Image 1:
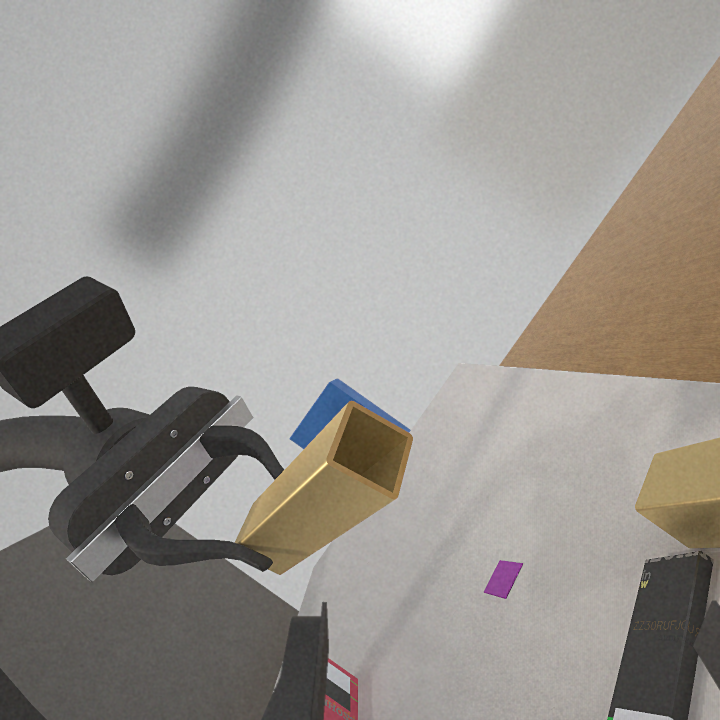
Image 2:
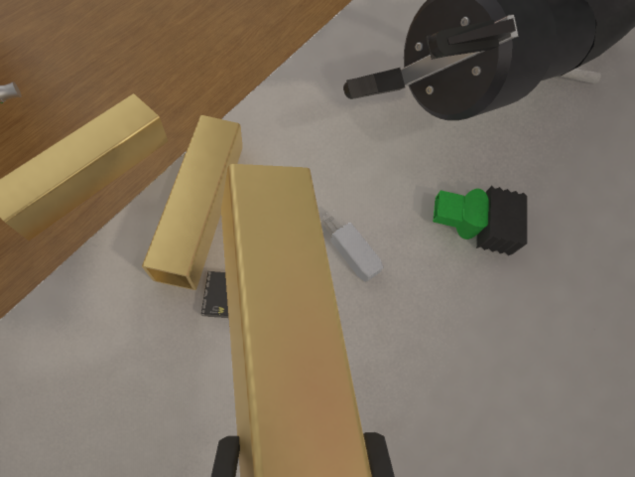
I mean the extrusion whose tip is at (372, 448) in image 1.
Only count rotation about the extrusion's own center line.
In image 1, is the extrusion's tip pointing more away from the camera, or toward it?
Toward

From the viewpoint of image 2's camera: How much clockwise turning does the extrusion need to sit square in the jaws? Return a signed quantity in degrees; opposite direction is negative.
-15
